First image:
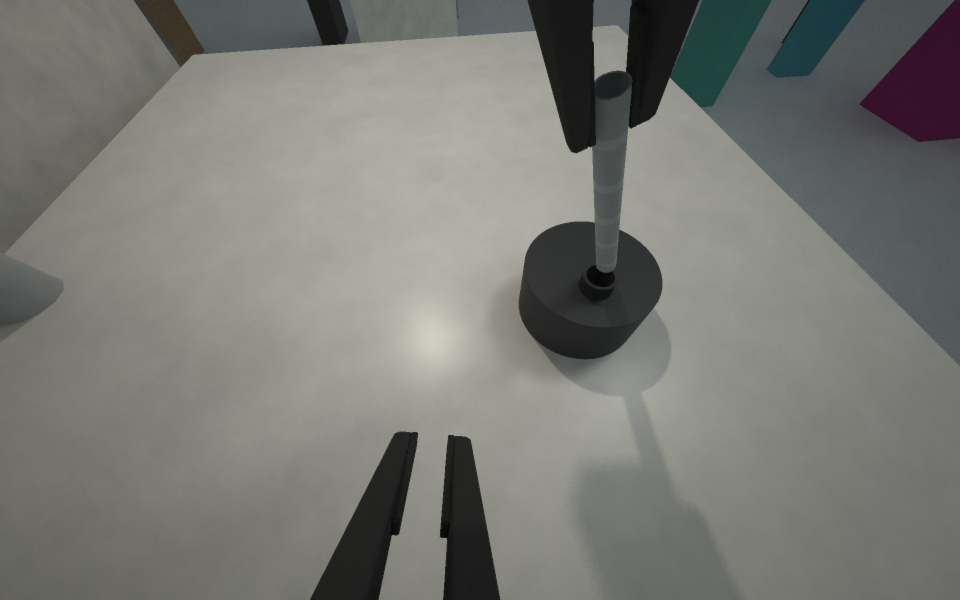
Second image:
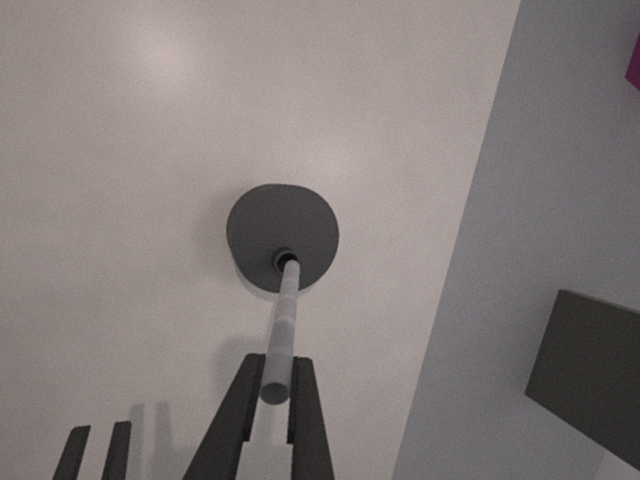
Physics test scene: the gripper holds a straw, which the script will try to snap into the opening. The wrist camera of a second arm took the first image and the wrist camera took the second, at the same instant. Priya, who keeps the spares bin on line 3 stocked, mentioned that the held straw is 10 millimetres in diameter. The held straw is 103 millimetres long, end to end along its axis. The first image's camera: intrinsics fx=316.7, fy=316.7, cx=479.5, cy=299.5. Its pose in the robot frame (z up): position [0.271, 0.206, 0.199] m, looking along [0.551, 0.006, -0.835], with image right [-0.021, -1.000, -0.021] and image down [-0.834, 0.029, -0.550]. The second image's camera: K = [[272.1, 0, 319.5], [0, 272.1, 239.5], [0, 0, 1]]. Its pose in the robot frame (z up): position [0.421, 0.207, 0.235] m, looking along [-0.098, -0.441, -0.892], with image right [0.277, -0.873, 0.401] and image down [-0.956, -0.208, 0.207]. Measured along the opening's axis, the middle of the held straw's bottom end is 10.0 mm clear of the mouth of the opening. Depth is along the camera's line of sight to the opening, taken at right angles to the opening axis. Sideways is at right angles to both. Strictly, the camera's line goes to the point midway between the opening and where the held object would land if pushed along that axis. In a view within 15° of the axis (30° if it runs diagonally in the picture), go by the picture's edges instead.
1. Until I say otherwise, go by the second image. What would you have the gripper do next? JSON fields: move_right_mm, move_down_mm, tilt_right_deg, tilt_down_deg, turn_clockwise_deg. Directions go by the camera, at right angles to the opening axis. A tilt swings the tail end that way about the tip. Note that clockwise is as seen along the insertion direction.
{"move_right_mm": -0.1, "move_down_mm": 0.1, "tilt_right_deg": 21, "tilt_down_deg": -4, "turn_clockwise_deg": 0}
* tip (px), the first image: (606,264)
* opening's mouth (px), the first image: (600,275)
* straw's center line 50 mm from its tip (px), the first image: (607,208)
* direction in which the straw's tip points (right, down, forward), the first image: [0.34, 0.35, 0.87]
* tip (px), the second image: (292,267)
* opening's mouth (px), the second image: (287,263)
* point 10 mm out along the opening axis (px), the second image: (292,267)
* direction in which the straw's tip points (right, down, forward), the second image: [-0.04, -0.30, 0.95]
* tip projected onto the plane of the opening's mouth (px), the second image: (288,263)
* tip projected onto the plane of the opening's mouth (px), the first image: (600,275)
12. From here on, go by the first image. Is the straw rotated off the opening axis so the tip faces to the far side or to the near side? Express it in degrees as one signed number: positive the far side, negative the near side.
19.3
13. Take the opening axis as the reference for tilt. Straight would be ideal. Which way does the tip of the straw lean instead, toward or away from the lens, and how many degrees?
Away from the lens, 19.3°
